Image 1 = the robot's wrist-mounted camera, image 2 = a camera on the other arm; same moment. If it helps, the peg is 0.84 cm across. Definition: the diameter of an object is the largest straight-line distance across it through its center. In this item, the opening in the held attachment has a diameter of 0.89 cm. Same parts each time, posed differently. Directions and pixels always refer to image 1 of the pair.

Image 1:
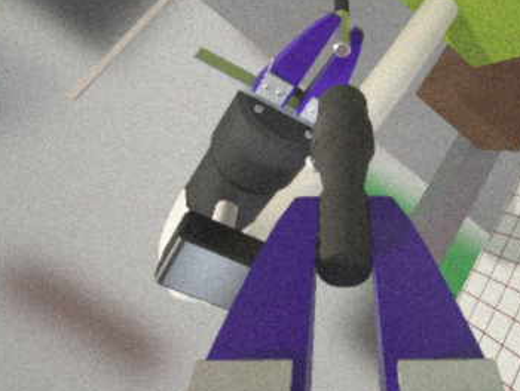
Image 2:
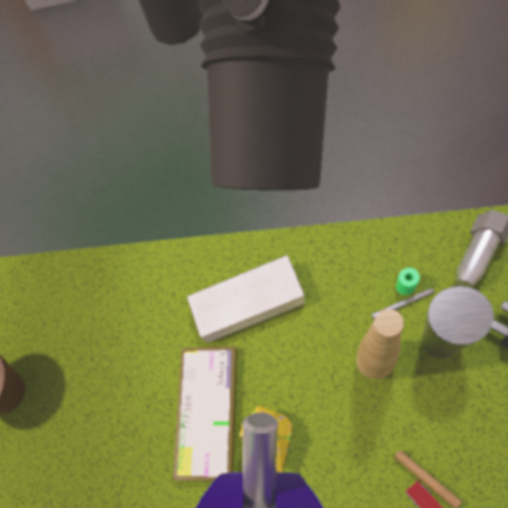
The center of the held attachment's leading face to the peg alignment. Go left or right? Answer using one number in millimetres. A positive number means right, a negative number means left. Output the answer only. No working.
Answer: 0
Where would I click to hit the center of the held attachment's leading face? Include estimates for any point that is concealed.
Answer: (342, 105)
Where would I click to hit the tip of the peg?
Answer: (342, 50)
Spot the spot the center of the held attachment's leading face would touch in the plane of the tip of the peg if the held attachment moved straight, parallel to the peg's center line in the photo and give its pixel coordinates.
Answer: (342, 50)

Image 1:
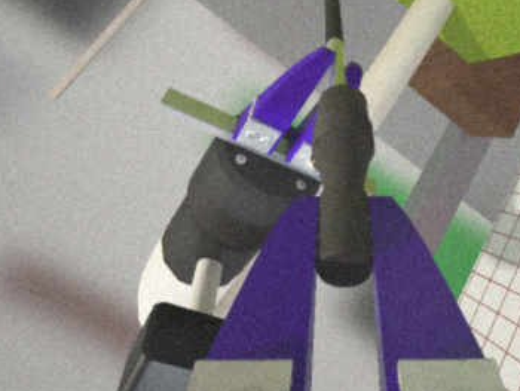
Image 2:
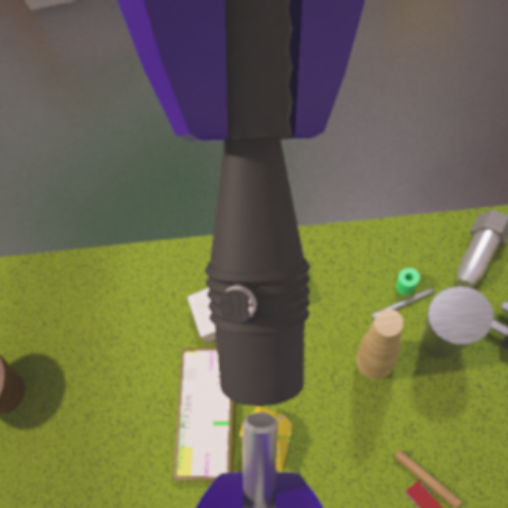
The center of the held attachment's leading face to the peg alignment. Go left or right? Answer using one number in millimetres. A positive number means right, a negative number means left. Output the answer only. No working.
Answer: -2
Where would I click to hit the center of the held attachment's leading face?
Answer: (342, 105)
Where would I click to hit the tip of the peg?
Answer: (338, 97)
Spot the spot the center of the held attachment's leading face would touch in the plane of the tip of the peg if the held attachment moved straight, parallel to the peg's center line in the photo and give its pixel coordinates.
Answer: (341, 93)

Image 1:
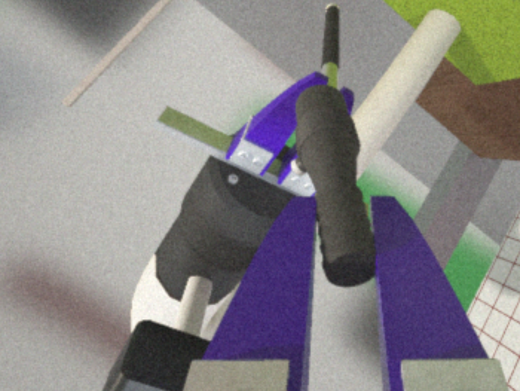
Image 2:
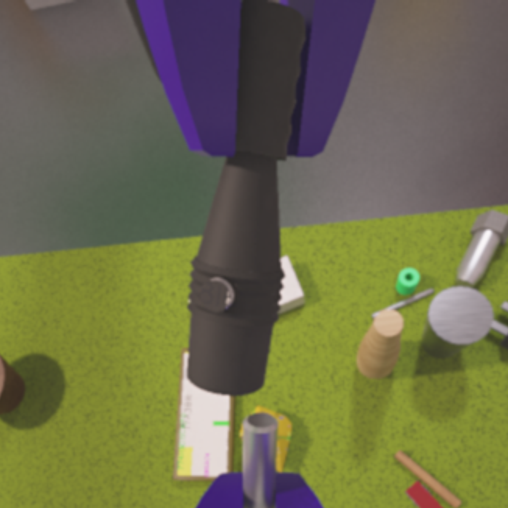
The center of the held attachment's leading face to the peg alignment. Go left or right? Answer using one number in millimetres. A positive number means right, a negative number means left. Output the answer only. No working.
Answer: 3
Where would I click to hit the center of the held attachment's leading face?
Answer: (320, 105)
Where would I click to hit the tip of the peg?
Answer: (327, 123)
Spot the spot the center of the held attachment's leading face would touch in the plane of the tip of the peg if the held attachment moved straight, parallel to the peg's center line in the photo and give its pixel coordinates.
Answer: (321, 97)

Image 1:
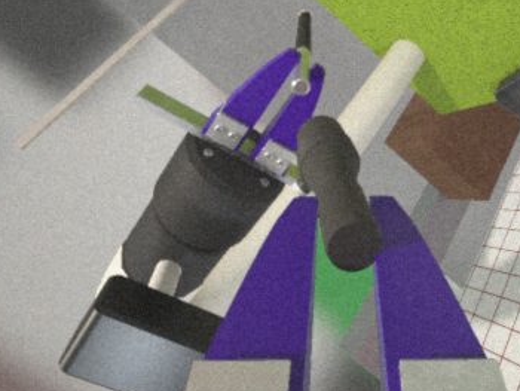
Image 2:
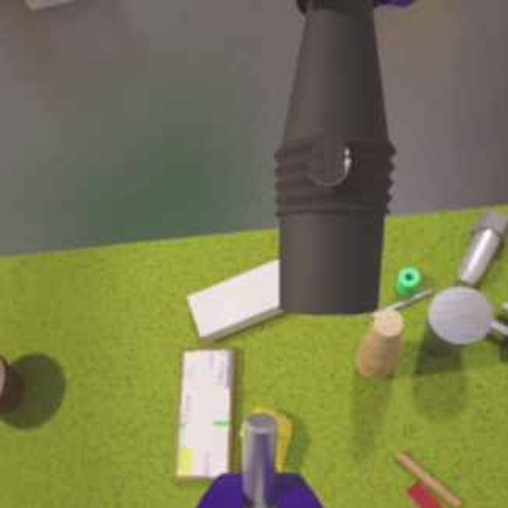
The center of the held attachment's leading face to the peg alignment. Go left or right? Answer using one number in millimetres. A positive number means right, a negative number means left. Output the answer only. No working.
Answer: -9
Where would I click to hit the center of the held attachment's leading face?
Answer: (320, 138)
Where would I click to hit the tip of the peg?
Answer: (300, 87)
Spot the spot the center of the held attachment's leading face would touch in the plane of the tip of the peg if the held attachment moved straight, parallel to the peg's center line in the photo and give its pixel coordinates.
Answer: (319, 106)
